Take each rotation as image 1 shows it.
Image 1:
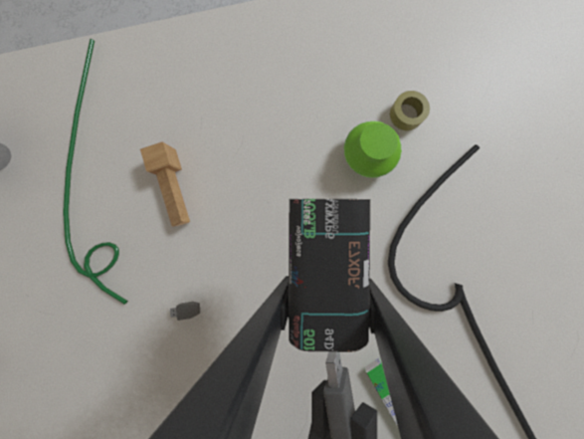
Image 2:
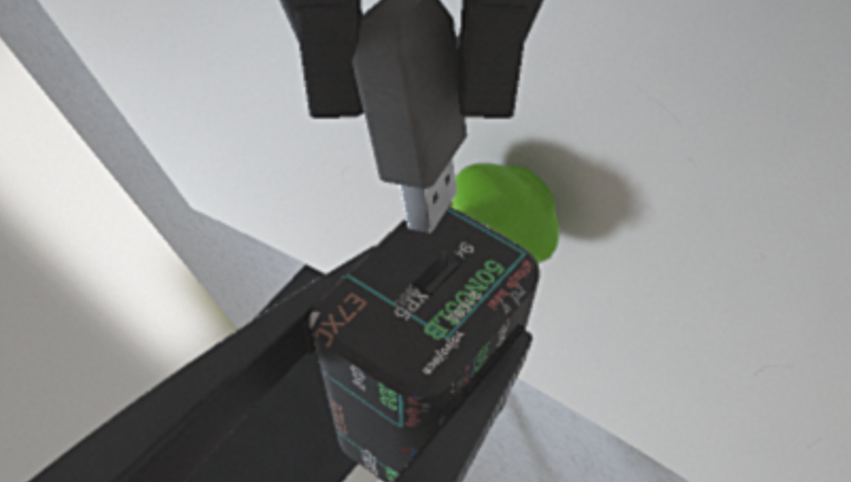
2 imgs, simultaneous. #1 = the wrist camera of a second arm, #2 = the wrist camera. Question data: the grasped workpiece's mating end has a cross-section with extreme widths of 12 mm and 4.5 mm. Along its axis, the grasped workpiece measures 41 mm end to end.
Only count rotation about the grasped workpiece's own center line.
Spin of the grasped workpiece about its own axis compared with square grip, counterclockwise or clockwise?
counterclockwise

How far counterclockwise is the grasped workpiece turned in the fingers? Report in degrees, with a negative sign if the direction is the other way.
25
